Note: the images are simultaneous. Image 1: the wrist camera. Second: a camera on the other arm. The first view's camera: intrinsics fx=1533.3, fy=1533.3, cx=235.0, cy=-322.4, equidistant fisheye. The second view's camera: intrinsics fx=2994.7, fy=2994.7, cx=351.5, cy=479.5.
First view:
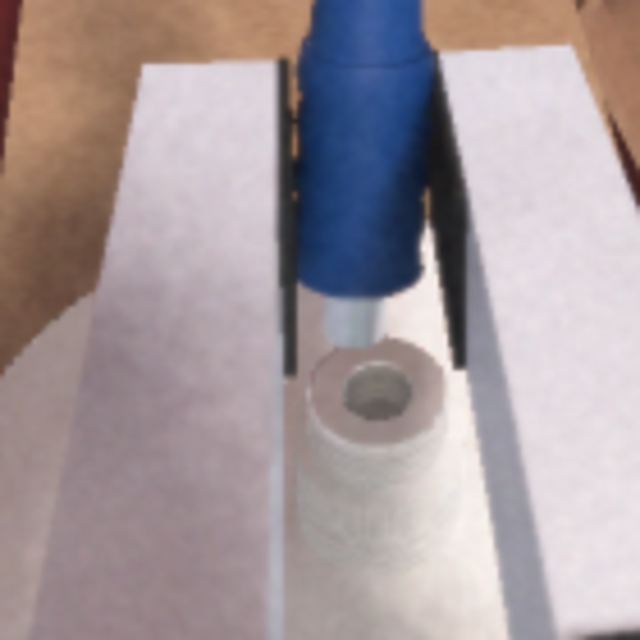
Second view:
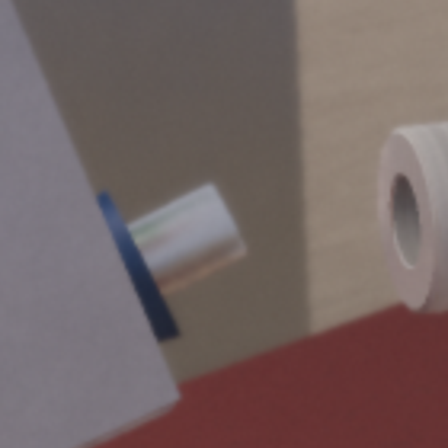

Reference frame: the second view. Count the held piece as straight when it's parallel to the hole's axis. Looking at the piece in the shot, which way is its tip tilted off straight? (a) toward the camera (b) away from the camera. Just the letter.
a
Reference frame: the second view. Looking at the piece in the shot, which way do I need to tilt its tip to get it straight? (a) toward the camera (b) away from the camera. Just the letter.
b
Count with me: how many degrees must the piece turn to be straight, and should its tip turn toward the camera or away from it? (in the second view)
11 degrees, away from the camera.
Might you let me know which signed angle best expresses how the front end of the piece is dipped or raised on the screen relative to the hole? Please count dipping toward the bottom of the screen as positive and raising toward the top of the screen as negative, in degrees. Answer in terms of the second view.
-21°
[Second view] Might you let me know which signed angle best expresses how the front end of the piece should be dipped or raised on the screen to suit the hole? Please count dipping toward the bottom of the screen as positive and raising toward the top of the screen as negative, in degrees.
+21°
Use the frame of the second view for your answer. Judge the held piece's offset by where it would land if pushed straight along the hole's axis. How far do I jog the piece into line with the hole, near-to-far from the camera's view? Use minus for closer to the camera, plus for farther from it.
+2.9 mm
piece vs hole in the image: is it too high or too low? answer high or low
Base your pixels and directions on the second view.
high
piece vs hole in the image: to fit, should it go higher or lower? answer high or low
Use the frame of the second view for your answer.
low
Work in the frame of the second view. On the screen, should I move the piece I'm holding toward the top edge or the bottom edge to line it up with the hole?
bottom
